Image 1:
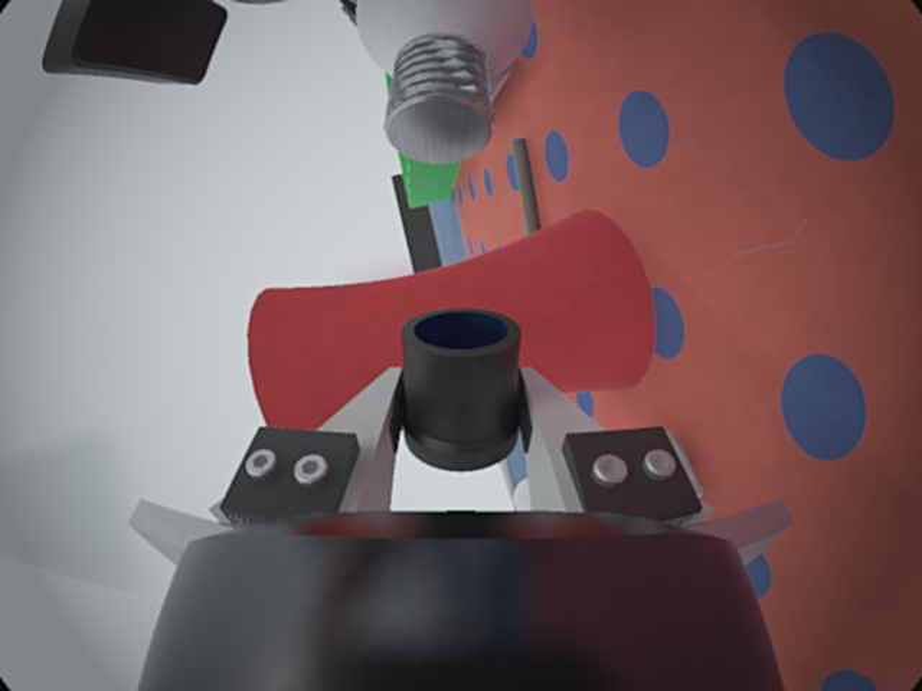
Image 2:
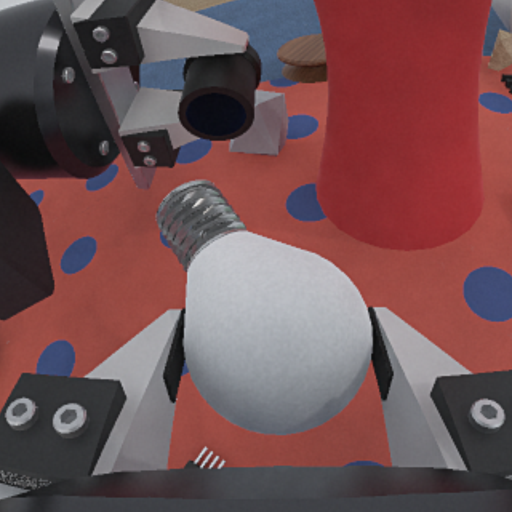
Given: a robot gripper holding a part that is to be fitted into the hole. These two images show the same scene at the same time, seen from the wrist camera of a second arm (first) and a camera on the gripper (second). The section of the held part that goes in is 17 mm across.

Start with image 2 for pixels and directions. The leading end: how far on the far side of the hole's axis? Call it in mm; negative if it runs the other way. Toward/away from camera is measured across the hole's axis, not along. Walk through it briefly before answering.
Image 2: leading end at (186, 205), hole at (215, 115)
Image 1: leading end at (438, 134), hole at (460, 328)
Let g be the gap along the axis, d the offset away from image 2's camera, and s the offset to the right in image 2
s ≈ -4.4 mm
In image 2 it looks 21.5 mm out along the axis: 0.69 g + 0.72 d + 0.02 s = 21.5
In image 1 it looks 29.5 mm out along the axis: 0.92 g - 0.1 d + 0.39 s = 29.5
Solving: g = 33.7 mm, d = -2.3 mm
=> -2.3
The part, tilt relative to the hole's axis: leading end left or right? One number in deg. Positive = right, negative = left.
-32
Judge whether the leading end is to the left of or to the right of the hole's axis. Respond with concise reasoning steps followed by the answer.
Leading end at (186, 205), hole at (215, 115)
Gap along the axis ≈ 33.8 mm
Pushed straight in, it lands at (201, 107)
Its miss has a component of 15.2 px left
Scale that way ≈ 3.47 px/mm
Offset = 15.2 / 3.47 = 4.4 mm
=> left
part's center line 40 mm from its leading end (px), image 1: (444, 11)
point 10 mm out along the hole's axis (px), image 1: (460, 275)
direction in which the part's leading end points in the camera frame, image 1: [0.00, 0.99, -0.12]
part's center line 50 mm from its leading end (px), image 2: (310, 387)
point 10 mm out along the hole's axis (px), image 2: (212, 140)
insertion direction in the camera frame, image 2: [-0.02, -0.93, 0.37]
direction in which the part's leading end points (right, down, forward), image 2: [-0.56, -0.77, 0.29]
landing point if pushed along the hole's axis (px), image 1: (441, 336)
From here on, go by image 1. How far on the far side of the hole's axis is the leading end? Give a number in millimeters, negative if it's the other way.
-3.6
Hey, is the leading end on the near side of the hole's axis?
yes
